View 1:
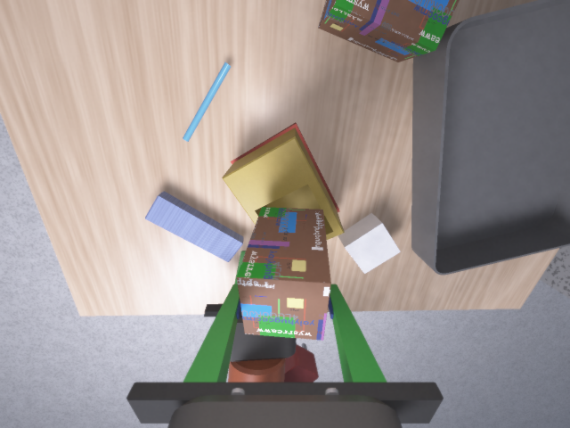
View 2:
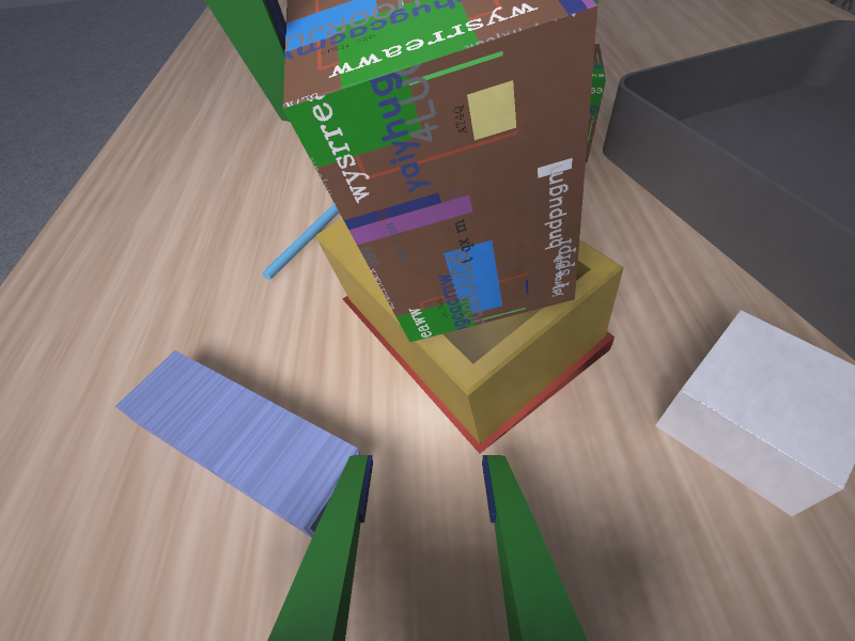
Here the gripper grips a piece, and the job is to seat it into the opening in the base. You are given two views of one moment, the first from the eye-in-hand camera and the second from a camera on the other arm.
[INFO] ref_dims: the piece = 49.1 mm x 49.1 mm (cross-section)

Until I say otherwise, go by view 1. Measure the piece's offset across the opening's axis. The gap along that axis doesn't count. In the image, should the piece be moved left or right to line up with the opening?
Right
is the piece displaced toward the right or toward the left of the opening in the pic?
toward the left
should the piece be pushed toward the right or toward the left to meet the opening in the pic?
toward the right
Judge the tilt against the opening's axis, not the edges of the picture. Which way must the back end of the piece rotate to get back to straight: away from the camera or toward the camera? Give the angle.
Toward the camera, 1.8°
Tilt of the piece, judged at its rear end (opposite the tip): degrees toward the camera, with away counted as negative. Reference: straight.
-1.8°
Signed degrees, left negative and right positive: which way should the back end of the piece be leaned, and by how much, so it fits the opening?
+3.1°
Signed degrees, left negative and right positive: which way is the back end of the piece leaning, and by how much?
-3.1°
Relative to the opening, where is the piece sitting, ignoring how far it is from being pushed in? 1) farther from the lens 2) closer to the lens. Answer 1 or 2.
1
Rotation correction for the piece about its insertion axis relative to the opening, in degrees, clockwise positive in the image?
-29.0
